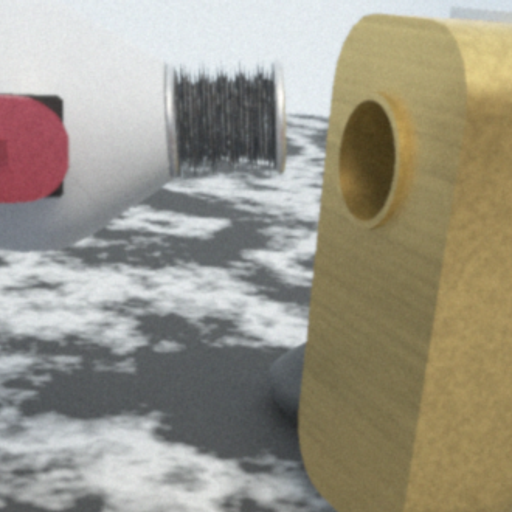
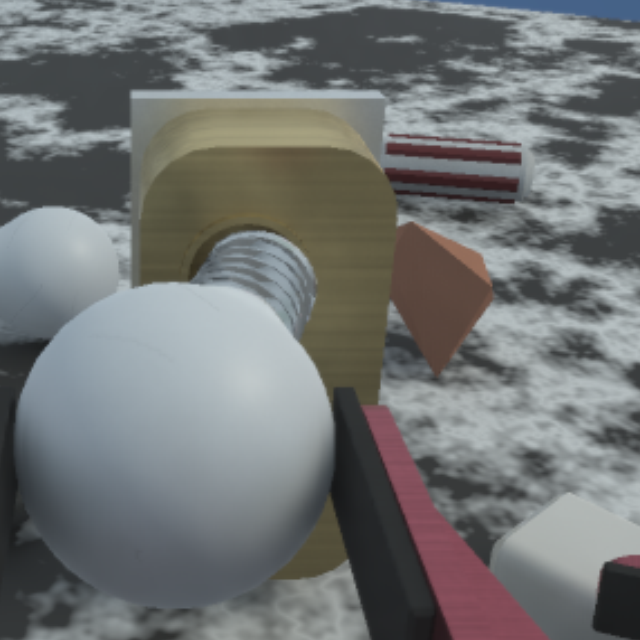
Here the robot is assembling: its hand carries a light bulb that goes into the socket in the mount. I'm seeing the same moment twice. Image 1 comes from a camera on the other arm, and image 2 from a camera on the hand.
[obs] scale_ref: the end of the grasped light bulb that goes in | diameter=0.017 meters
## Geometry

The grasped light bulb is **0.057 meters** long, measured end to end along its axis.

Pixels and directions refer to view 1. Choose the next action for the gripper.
Swing the light bulb's rear end 3° toward the top of the picture and 22° to the near side, pivoting on its leading end. Move the light bulb 6.2 mm toward the bottom of the picture and 1.4 mm to the far side. Then slide it straight in.
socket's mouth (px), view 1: (365, 161)
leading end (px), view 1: (283, 117)
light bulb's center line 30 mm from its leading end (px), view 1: (80, 125)
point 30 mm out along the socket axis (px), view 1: (184, 159)
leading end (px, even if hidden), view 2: (261, 280)
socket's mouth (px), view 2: (245, 277)
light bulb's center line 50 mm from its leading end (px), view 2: (137, 507)
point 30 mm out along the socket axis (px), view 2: (267, 370)
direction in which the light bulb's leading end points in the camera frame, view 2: [0.36, -0.47, 0.81]
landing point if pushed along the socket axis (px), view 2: (251, 240)
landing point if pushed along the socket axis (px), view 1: (372, 119)
